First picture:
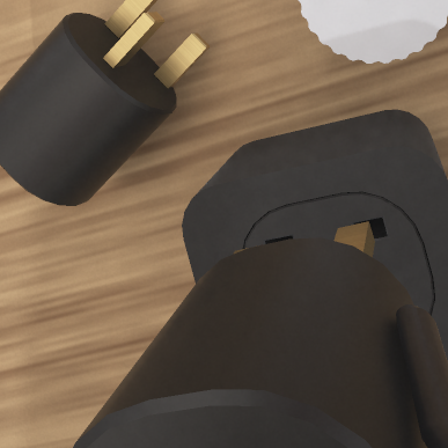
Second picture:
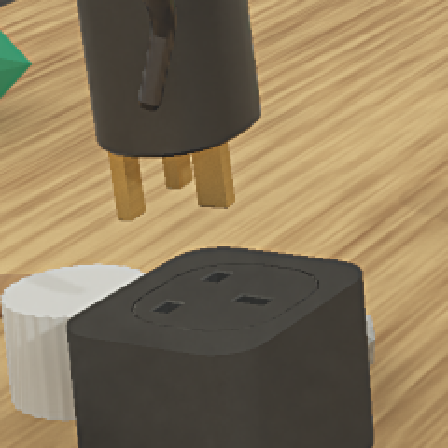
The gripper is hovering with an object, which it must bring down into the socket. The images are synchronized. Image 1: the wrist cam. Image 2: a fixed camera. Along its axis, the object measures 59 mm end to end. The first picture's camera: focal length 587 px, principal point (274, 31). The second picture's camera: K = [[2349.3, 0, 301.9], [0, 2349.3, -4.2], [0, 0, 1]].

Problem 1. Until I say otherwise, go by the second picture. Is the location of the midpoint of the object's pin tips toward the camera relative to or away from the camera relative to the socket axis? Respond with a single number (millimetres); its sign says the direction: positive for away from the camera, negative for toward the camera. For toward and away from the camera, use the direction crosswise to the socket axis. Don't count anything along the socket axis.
4.7
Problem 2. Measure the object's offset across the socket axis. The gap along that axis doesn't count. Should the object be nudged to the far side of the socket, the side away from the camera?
No
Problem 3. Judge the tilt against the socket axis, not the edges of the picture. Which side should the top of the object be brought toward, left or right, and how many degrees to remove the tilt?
Right, 3°
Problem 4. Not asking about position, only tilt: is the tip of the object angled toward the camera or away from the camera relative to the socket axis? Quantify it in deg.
1 degree away
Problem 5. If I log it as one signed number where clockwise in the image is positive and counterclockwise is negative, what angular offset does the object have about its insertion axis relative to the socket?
-2°
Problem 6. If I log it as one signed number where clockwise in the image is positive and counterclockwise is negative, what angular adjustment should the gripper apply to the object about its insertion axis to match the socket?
2°
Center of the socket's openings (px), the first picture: (335, 277)
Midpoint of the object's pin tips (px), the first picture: (317, 291)
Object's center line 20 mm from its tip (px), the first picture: (299, 348)
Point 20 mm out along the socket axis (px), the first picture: (328, 324)
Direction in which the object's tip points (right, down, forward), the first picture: [0.22, -0.05, 0.97]
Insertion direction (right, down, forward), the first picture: [0.18, -0.06, 0.98]
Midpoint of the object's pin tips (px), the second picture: (190, 203)
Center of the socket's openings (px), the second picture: (225, 295)
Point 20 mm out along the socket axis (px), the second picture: (219, 215)
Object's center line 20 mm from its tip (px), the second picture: (179, 123)
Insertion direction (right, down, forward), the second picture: [0.07, 0.97, 0.22]
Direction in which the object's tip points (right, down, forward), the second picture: [0.11, 0.96, 0.25]
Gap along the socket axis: 22.1 mm
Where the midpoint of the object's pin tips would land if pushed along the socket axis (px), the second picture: (197, 291)
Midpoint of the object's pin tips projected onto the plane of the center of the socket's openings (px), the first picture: (327, 244)
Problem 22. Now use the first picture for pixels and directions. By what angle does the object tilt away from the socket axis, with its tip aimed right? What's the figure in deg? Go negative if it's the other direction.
3
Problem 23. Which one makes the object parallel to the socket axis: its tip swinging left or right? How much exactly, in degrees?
3 degrees left
